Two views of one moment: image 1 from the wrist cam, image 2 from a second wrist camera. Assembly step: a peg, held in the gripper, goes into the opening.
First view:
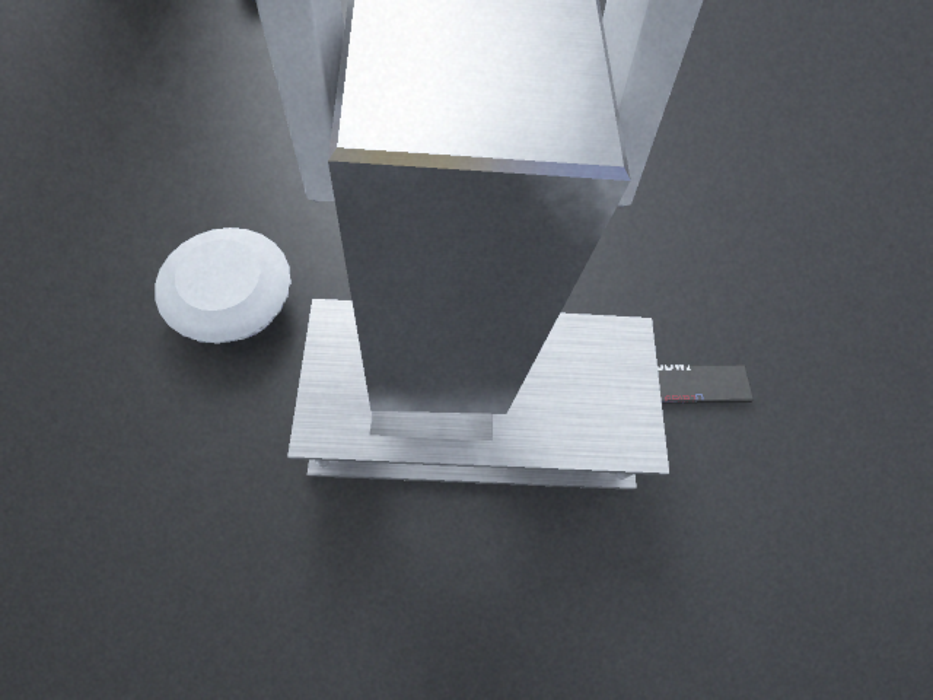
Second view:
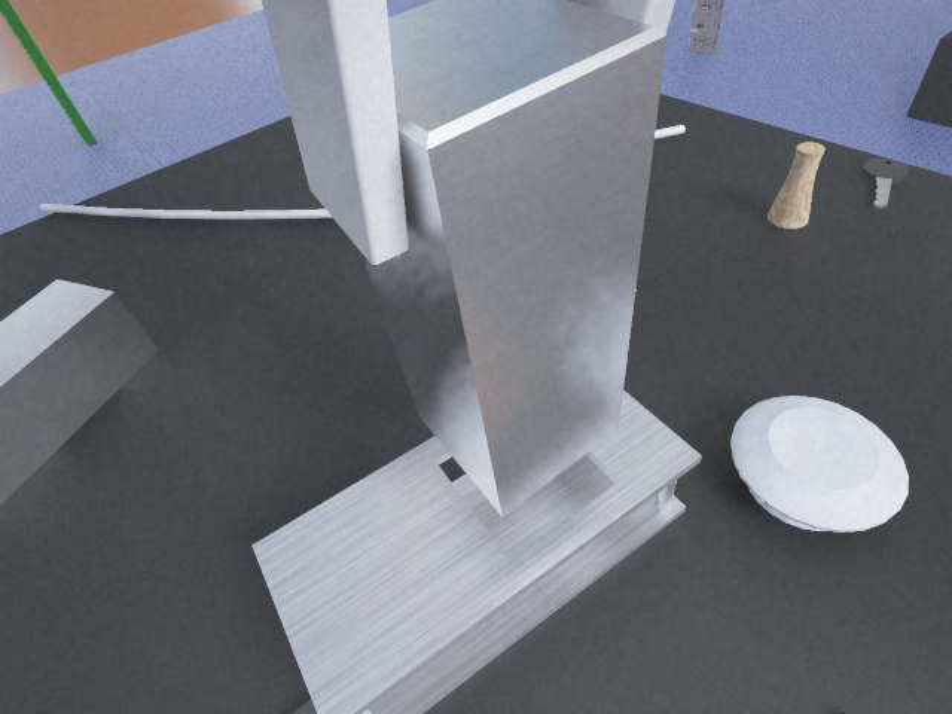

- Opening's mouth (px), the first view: (434, 380)
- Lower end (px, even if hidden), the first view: (439, 352)
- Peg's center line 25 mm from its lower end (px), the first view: (445, 313)
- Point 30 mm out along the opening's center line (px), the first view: (436, 346)
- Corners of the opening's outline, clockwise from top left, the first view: (380, 323), (494, 329), (492, 440), (369, 435)
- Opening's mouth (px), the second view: (523, 470)
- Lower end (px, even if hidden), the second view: (515, 425)
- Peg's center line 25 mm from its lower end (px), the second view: (508, 368)
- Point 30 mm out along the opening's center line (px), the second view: (518, 411)
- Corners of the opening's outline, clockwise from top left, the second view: (434, 460), (535, 398), (619, 481), (508, 560)
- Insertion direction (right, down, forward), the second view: [0.12, 0.68, 0.72]
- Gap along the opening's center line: 25.0 mm
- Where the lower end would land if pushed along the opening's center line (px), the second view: (520, 472)
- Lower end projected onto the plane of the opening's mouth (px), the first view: (438, 380)
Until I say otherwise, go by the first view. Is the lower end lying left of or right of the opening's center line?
Right
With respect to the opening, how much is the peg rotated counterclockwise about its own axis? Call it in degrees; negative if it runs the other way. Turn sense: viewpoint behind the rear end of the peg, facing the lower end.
2
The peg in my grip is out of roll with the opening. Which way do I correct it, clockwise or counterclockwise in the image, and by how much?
Clockwise, by 2°.
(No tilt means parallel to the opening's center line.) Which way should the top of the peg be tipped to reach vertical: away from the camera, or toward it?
toward
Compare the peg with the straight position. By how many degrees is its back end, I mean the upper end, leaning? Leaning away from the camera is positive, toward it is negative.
+2°
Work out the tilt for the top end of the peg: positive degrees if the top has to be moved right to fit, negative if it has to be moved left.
-2°
